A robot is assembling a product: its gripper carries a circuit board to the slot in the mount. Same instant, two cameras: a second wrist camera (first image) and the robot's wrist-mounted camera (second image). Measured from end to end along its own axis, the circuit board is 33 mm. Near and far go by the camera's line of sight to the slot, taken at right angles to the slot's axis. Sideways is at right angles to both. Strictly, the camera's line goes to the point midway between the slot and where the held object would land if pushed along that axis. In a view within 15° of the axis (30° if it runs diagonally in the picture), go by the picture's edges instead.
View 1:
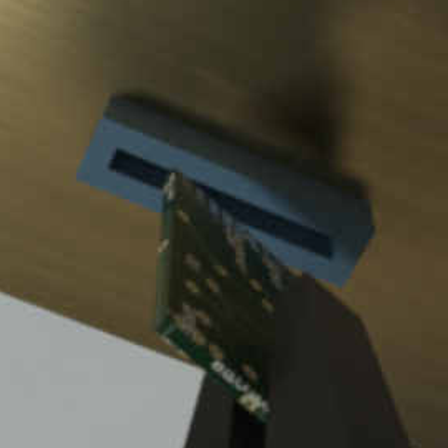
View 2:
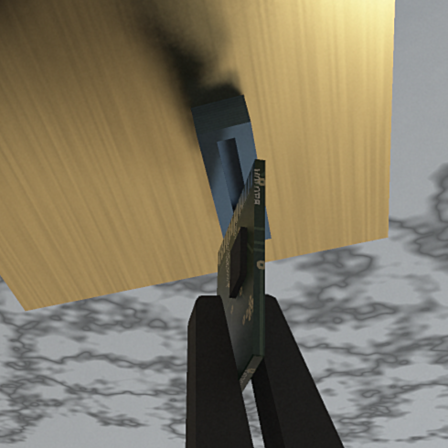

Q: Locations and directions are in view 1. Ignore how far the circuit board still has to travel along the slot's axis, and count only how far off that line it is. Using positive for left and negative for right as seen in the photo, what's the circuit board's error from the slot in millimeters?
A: -4.3 mm
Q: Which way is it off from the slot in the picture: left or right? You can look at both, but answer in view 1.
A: Right
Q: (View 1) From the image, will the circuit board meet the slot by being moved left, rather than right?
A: Yes
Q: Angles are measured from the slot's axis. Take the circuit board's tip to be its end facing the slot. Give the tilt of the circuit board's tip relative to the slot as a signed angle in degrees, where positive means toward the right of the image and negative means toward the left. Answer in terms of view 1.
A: -5°
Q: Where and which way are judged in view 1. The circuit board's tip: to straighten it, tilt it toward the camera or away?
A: Toward, by 10°.
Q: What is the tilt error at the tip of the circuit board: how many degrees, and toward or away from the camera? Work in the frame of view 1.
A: 10° away from the camera
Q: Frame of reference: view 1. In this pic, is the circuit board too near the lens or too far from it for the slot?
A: Too far
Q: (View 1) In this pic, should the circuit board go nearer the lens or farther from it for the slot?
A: Nearer
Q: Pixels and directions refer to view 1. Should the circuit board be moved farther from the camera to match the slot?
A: No
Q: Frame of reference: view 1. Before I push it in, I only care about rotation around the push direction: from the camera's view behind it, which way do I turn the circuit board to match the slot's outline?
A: Counterclockwise
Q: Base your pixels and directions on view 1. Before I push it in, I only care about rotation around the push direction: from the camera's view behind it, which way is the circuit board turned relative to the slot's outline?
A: Clockwise
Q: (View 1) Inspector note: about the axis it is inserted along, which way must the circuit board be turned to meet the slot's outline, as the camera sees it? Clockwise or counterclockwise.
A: counterclockwise
